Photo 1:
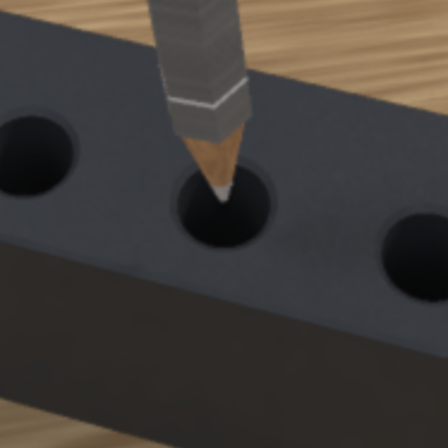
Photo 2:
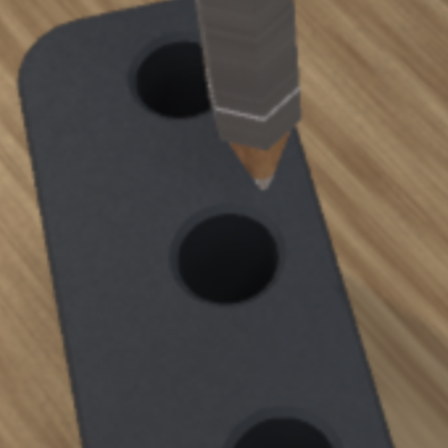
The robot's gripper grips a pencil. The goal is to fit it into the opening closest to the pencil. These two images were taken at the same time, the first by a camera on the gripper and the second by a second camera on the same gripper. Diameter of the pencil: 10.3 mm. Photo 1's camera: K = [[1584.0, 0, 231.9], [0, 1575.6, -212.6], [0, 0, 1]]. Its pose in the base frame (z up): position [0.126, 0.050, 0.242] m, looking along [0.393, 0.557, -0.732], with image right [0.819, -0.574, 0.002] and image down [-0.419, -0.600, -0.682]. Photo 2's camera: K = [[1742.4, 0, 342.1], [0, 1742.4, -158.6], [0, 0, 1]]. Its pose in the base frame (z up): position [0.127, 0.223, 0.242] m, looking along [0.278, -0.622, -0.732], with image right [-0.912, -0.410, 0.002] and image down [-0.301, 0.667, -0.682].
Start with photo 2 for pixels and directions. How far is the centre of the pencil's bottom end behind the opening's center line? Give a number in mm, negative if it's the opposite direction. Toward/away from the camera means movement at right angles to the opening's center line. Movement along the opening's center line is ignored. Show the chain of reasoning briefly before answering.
Photo 2: bottom at (263, 185), opening at (227, 254)
Photo 1: bottom at (223, 197), opening at (223, 201)
Let g be the gap along the axis, d the offset away from photo 2's camera, and s the offset to the right in photo 2
s ≈ 4.8 mm
In photo 2 it looks 7.3 mm out along the axis: 0.5 g + 0.87 d - 0.02 s = 7.3
In photo 1 it looks 0.5 mm out along the axis: 0.47 g - 0.38 d - 0.8 s = 0.5
Solving: g = 11.0 mm, d = 2.2 mm
Answer: 2.2
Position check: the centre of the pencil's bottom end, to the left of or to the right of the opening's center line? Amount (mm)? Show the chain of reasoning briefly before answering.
Bottom at (263, 185), opening at (227, 254)
Gap along the axis ≈ 10.9 mm
Pushed straight in, it lands at (266, 234)
Its miss has a component of 40.1 px to the right
Scale that way ≈ 8.35 px/mm
Offset = 40.1 / 8.35 = 4.8 mm
Answer: right, 4.8 mm
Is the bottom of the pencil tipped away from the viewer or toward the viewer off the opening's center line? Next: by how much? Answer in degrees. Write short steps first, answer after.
Bottom at (263, 185)
30 mm back along its center line: (250, 56)
If it were straight, that would be at (254, 29)
The difference has a component of 25.3 px toward the viewer
At about 7.87 px/mm, that's 25.3 / 7.87 = 3.2 mm
Its tail end leans asin(3.2 / 30) = 6° that way, so its bottom points away from the viewer
Answer: away, 6°
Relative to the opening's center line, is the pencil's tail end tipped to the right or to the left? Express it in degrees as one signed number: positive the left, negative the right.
1
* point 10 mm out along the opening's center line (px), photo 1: (223, 162)
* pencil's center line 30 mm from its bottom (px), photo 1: (198, 46)
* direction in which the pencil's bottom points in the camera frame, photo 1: [0.08, 0.73, 0.68]
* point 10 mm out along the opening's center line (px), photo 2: (223, 209)
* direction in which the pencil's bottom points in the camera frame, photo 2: [0.01, 0.60, 0.80]
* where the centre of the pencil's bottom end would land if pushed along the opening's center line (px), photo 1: (223, 239)
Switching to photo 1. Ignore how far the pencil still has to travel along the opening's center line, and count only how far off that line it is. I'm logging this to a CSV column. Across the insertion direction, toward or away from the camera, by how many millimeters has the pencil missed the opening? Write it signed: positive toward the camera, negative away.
5.3
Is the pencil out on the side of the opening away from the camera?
No
